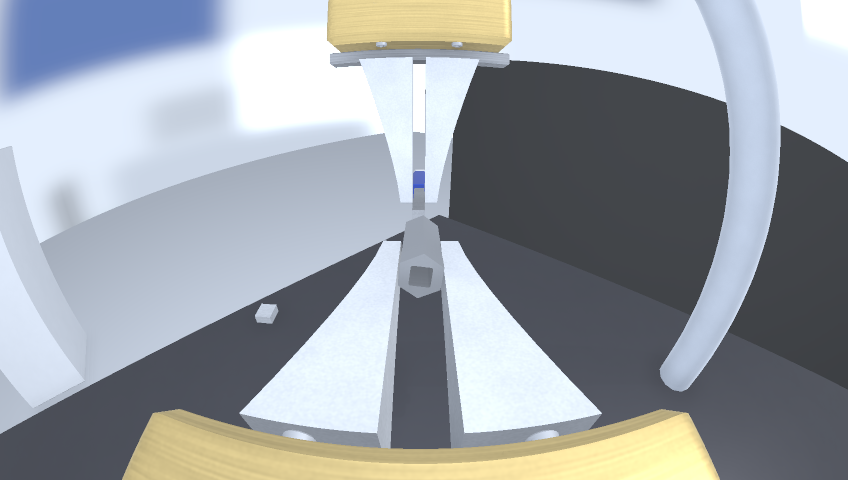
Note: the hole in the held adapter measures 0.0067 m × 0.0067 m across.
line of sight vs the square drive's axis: 16 degrees
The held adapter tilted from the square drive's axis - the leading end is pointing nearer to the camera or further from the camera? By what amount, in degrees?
0 degrees
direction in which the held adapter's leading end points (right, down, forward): [-0.01, -0.36, 0.93]
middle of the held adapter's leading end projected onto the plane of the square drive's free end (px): [420, 217]
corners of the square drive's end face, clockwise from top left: [411, 210], [425, 210], [425, 222], [411, 222]
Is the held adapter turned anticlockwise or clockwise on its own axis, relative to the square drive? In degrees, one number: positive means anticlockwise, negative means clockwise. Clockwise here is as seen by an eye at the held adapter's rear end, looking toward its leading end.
-7
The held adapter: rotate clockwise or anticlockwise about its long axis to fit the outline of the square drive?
anticlockwise
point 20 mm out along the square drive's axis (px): [418, 229]
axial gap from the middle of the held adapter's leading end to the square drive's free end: 21.5 mm
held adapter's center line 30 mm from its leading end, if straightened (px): [420, 262]
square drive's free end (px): [418, 216]
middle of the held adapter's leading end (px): [420, 232]
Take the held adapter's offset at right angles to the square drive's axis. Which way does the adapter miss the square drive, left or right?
right
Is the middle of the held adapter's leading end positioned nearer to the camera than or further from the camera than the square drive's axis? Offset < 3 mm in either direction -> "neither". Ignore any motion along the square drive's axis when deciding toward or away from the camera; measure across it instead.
neither
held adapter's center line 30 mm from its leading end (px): [420, 263]
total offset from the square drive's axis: 1.2 mm
